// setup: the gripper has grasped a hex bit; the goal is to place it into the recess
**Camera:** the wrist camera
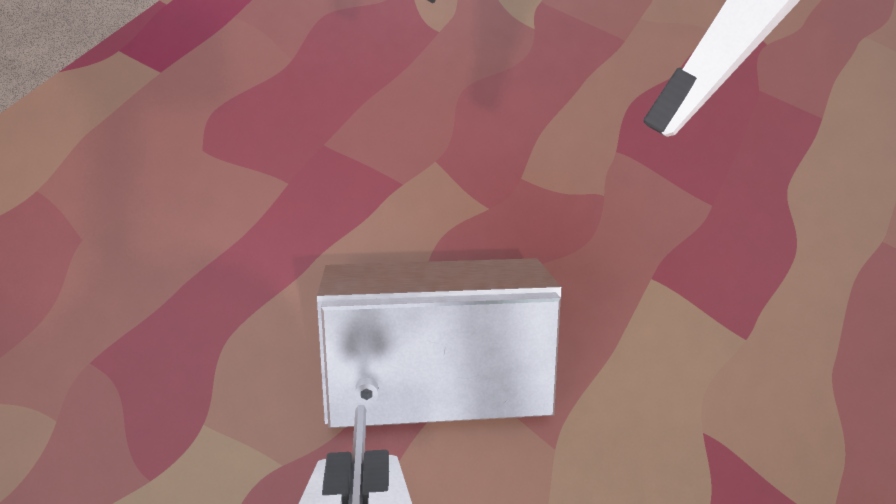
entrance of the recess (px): (366, 394)
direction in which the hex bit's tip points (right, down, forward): [-0.10, -0.28, 0.96]
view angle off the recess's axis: 29 degrees
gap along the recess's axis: 6.2 mm
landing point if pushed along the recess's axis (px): (361, 397)
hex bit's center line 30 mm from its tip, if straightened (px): (357, 476)

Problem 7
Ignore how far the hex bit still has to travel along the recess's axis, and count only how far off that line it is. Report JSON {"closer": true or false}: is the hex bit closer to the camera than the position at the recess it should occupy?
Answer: {"closer": false}

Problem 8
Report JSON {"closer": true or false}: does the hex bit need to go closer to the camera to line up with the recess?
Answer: {"closer": true}

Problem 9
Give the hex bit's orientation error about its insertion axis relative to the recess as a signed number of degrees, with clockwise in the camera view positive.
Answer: -23°

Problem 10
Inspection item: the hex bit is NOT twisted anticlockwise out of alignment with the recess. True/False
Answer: False

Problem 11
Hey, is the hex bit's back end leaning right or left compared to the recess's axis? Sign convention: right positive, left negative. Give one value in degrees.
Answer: 0

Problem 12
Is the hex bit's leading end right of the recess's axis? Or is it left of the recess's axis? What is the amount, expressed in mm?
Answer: left, 1.4 mm

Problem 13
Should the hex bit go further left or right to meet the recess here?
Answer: right
